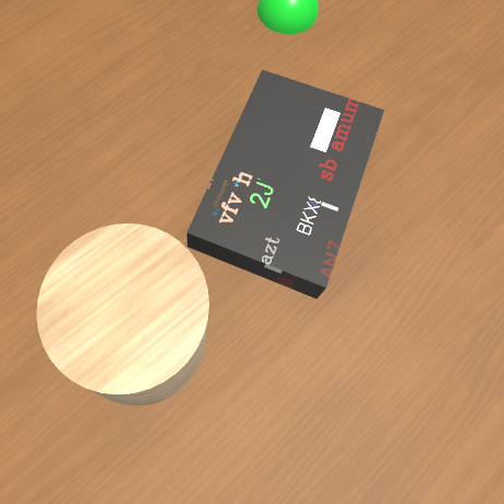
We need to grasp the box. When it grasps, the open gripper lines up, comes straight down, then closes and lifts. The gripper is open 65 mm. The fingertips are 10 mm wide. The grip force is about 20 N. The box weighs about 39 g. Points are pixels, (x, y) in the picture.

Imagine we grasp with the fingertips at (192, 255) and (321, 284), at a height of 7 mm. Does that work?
No
